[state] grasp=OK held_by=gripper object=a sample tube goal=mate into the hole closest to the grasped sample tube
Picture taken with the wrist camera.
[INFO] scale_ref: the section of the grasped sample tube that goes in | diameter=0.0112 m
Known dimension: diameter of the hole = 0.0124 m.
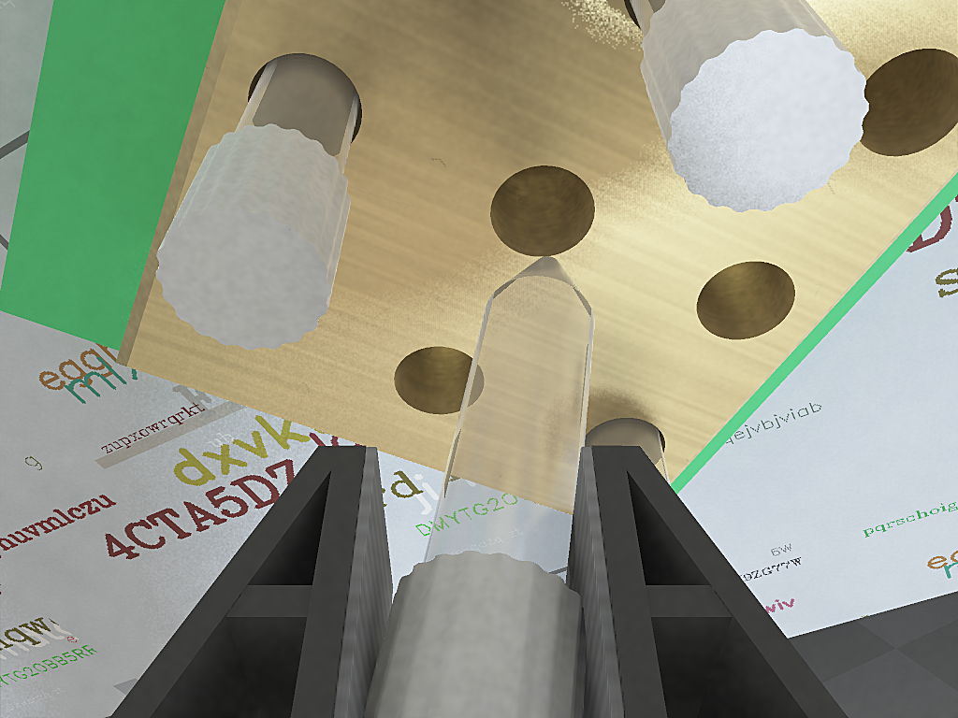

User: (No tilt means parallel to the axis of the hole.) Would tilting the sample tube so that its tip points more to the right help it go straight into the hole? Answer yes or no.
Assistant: no
